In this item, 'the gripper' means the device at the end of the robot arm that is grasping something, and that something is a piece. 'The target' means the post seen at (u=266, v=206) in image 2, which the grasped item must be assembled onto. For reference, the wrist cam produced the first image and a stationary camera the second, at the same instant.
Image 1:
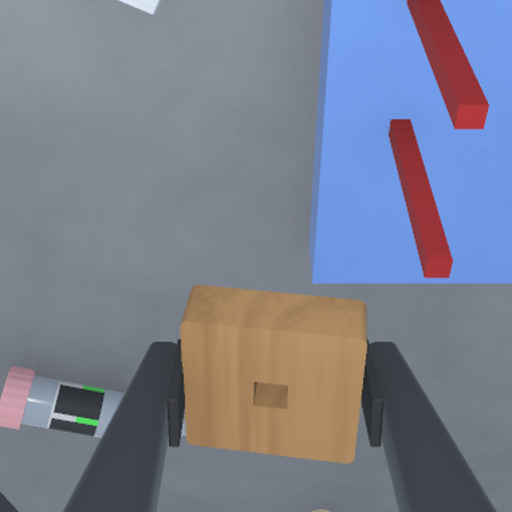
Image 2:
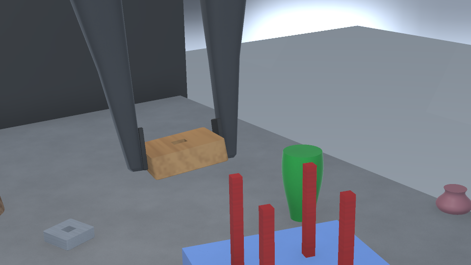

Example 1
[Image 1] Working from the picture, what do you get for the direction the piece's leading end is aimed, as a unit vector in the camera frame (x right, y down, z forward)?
[0.13, -0.47, 0.87]
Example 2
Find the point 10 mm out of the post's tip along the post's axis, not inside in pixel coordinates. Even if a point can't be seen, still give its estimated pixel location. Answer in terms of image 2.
(266, 189)
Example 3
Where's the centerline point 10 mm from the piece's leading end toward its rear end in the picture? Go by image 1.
(271, 391)
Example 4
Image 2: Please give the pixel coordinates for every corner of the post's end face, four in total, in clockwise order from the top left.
(258, 205), (269, 203), (274, 208), (263, 210)
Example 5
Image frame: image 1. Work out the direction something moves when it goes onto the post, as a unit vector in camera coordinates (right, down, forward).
[0.00, -0.58, 0.81]
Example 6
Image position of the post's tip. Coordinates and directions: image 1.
(438, 269)
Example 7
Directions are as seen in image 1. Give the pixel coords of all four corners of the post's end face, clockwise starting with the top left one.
(427, 260), (453, 260), (449, 278), (424, 278)
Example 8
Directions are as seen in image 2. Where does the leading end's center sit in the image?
(183, 162)
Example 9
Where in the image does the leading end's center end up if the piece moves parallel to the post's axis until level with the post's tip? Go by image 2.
(186, 216)
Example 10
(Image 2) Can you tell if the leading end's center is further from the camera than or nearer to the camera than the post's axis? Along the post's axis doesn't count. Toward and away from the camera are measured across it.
Nearer
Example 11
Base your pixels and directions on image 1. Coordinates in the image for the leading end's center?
(276, 355)
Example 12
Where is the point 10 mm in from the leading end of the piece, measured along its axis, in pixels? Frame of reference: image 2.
(179, 143)
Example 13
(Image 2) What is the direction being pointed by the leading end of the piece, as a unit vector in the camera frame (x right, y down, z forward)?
[0.18, 0.96, 0.23]
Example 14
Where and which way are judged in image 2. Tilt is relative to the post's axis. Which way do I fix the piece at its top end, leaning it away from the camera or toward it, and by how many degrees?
Toward the camera, 4.7°
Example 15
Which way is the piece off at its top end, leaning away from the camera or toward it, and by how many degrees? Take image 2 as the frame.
Away from the camera, 4.7°
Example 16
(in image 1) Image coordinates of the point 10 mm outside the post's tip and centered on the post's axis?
(446, 299)
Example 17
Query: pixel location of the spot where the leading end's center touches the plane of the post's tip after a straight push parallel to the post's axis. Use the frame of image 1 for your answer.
(273, 256)
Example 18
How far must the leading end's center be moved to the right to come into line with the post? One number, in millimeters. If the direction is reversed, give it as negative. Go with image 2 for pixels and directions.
42.4
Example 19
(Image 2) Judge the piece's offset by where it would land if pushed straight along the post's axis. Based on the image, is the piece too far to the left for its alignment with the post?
Yes
